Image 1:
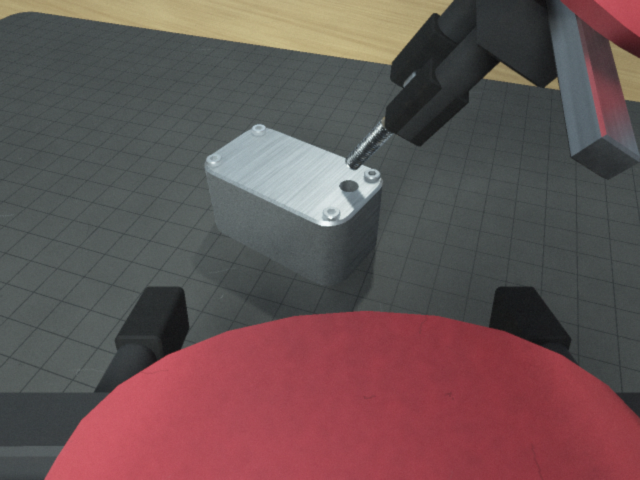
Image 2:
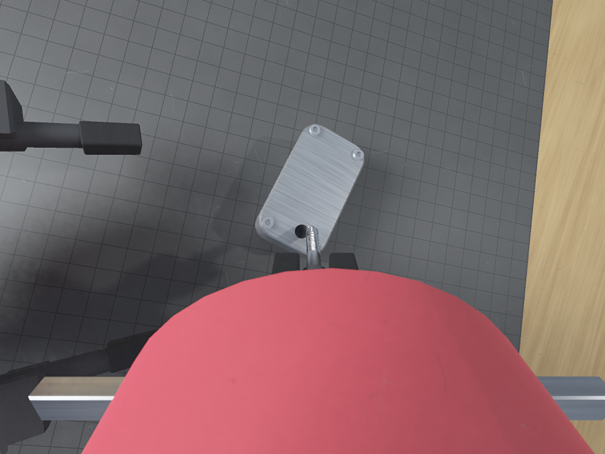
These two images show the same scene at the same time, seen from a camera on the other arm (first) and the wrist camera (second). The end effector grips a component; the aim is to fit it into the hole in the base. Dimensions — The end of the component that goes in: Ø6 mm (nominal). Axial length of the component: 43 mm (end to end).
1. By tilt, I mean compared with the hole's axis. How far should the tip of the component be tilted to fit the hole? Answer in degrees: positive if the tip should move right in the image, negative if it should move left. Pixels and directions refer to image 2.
-10°
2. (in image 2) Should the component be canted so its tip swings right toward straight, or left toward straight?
Left
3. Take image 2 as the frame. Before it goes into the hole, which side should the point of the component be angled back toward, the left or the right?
It should be angled back toward the left.
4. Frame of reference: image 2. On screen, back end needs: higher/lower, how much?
Higher, 31°
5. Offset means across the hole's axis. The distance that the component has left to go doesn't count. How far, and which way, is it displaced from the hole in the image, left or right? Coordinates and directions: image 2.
3.6 mm right
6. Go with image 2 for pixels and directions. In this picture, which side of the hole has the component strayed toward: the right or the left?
It has strayed toward the right.
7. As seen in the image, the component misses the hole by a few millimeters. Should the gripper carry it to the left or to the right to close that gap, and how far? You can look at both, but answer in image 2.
To the left, 3.6 mm
